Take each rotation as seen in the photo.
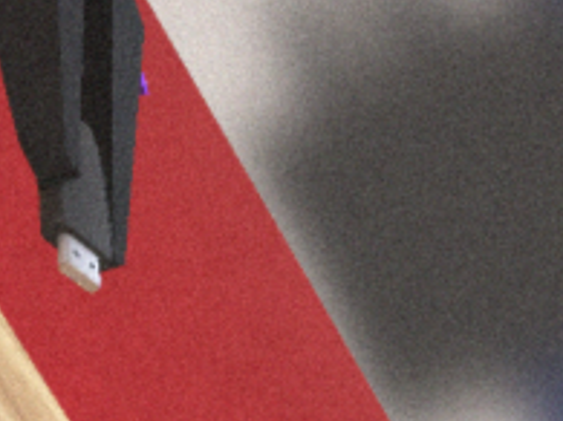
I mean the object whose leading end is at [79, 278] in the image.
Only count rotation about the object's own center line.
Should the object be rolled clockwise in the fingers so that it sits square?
yes
